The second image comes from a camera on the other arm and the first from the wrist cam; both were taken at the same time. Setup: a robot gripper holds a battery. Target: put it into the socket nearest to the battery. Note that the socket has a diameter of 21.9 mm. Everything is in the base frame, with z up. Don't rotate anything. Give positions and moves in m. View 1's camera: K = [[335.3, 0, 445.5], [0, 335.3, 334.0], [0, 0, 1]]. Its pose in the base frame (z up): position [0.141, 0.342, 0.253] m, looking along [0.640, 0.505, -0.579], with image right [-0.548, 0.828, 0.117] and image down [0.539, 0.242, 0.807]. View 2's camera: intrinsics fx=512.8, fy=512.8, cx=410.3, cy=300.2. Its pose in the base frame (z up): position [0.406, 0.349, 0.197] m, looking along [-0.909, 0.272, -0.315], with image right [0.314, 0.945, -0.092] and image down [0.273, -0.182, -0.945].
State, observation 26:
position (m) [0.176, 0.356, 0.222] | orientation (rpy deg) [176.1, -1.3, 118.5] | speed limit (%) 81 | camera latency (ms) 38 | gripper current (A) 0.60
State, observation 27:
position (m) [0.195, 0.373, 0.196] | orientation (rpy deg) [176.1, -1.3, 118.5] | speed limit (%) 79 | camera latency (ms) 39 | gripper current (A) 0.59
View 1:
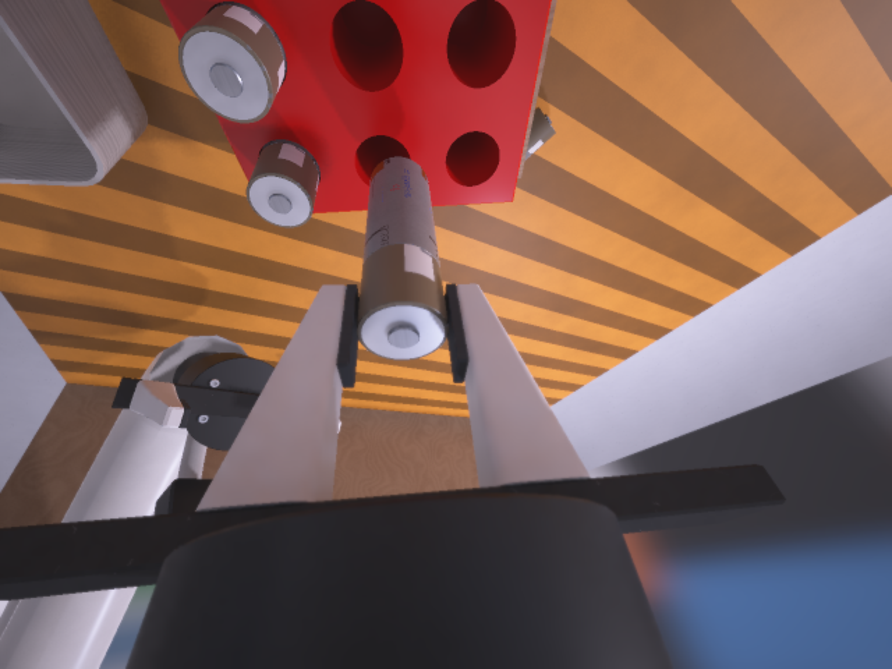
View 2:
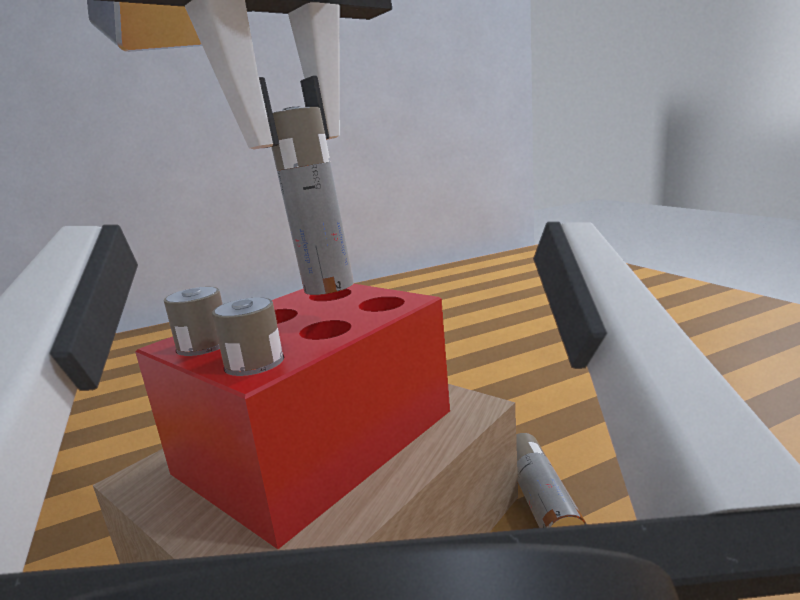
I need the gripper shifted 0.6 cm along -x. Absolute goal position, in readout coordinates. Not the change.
[0.189, 0.373, 0.196]
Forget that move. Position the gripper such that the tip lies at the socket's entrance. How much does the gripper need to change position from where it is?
[0.003, -0.005, -0.017]
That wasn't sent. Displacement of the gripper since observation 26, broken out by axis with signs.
[0.019, 0.017, -0.026]
